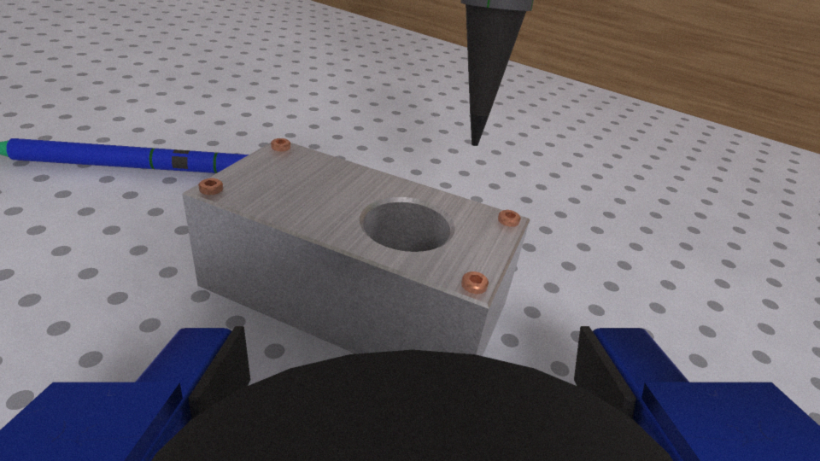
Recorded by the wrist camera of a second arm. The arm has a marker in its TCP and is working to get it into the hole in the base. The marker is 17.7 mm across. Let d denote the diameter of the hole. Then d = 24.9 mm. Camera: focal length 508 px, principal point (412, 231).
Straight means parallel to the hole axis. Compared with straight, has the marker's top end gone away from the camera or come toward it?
Away

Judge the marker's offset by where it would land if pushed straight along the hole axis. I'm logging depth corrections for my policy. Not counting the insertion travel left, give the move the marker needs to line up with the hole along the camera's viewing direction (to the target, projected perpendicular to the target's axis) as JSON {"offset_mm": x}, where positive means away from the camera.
{"offset_mm": -13.5}

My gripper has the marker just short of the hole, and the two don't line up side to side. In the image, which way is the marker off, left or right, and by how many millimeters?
Right, 15.0 mm

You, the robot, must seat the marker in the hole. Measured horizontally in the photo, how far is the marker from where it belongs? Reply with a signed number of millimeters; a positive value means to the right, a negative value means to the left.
+15.0 mm

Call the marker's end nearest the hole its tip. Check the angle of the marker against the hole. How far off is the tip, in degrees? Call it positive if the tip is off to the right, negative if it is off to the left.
+2°

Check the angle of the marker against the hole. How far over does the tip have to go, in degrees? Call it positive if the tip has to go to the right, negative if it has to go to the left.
-2°

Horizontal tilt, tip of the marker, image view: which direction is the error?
Right
